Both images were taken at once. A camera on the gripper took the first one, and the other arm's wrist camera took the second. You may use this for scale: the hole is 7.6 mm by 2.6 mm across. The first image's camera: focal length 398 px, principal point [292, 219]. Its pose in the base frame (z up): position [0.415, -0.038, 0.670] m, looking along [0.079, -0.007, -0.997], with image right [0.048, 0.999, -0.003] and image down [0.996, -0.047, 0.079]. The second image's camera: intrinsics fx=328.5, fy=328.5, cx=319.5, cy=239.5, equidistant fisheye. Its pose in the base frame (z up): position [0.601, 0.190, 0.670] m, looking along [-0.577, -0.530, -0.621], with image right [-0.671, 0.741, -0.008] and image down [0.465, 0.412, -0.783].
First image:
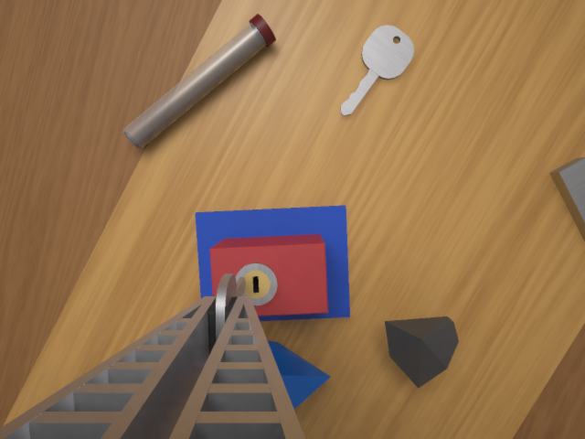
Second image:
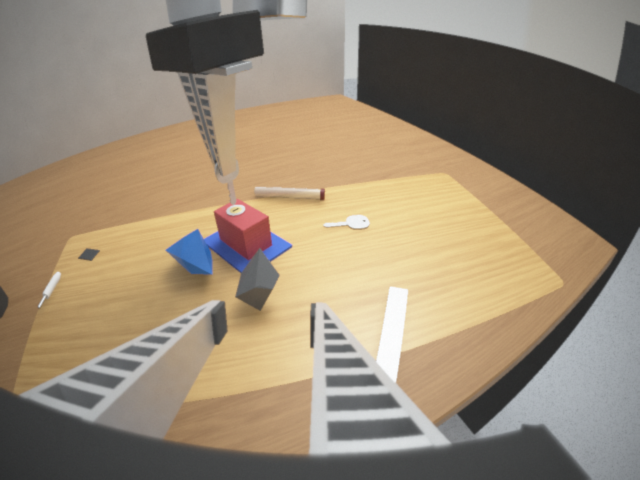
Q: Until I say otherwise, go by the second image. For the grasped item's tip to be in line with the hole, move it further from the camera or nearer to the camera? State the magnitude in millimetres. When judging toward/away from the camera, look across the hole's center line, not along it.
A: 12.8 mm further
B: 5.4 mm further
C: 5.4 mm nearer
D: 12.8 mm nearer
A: C
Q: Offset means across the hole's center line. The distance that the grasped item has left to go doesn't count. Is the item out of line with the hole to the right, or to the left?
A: left
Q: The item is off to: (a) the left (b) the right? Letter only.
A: a
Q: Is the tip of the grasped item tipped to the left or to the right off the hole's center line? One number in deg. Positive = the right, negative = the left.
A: +1.0
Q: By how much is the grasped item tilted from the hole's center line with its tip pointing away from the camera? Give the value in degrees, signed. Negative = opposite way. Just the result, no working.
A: 0.0
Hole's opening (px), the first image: [255, 284]
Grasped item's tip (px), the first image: [243, 283]
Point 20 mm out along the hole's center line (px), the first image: [251, 296]
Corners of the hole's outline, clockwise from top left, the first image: [252, 276], [258, 276], [259, 292], [253, 293]
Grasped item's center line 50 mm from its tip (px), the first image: [221, 323]
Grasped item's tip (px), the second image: [233, 204]
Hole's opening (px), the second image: [235, 209]
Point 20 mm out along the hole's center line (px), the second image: [232, 192]
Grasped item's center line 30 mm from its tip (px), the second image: [228, 178]
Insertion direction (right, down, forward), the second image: [0.01, 0.78, 0.62]
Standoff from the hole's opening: 3.4 mm
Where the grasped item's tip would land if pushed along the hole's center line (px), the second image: [234, 207]
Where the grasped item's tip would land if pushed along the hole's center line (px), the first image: [244, 281]
